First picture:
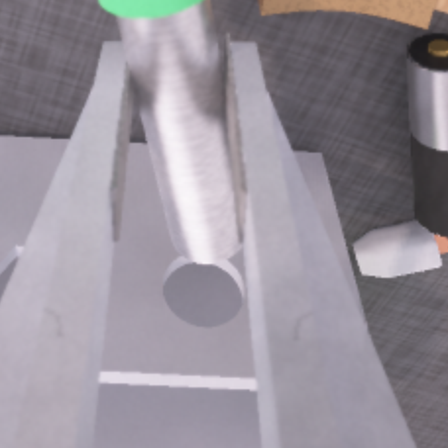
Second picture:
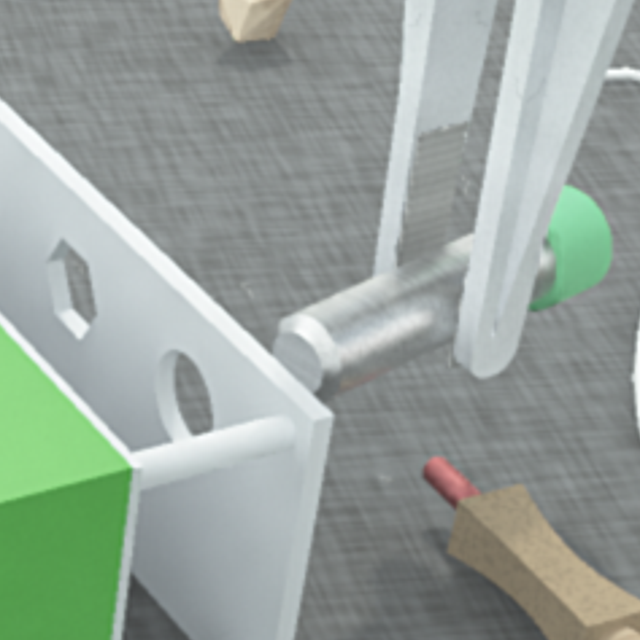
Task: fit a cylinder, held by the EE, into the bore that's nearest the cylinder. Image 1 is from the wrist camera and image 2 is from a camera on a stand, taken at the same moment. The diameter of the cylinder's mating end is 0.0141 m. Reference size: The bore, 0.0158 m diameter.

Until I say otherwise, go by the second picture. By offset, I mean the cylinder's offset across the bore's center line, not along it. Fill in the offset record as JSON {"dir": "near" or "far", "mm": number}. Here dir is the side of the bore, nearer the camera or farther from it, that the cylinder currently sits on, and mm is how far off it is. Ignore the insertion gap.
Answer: {"dir": "near", "mm": 1.3}
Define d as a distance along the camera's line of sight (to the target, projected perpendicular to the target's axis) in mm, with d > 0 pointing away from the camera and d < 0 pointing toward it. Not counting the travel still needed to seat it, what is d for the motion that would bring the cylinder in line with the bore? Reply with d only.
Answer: 1.3
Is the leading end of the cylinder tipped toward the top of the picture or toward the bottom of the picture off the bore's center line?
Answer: Down
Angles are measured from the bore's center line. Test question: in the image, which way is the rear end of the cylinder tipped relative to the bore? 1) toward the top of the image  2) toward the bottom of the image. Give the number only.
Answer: 1
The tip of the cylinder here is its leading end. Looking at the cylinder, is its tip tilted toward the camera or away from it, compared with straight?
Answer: toward
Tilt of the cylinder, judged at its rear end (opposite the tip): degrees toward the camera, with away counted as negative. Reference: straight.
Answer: -10°
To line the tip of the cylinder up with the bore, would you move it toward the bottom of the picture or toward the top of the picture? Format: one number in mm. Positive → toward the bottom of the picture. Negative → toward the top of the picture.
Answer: +1.4
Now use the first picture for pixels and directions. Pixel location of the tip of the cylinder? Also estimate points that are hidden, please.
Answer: (211, 236)
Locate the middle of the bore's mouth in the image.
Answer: (203, 287)
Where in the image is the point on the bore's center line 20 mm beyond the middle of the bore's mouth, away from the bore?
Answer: (212, 212)
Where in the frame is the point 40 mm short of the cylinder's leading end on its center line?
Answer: (173, 54)
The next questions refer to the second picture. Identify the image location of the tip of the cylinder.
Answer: (297, 363)
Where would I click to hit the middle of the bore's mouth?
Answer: (202, 397)
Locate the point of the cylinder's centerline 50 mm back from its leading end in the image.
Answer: (512, 263)
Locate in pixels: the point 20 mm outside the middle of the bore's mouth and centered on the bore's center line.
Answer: (315, 368)
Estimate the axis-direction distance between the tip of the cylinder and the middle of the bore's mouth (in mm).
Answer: 16.3 mm
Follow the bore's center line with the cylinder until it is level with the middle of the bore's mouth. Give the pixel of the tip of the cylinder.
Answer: (204, 387)
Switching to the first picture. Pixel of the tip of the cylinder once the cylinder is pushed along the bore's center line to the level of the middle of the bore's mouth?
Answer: (204, 296)
